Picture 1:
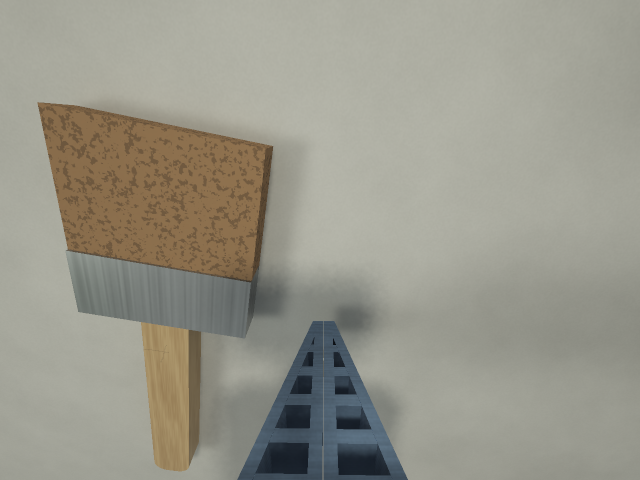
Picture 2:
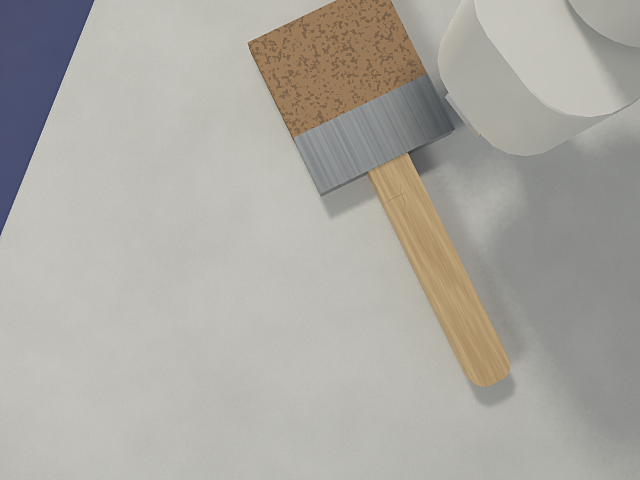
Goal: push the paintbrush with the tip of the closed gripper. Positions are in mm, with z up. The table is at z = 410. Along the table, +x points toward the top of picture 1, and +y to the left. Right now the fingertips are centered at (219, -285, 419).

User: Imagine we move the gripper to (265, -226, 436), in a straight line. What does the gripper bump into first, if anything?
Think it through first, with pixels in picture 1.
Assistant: Path of the gripper's tip: (323, 334) to (110, 249)
Height above the table: 9 mm to 26 mm
Nothing is in the way.
Answer: Nothing

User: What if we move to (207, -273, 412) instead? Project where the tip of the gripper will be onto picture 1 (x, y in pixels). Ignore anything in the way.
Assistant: (296, 344)

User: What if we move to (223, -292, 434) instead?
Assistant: (342, 357)

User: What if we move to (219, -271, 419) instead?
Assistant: (286, 333)
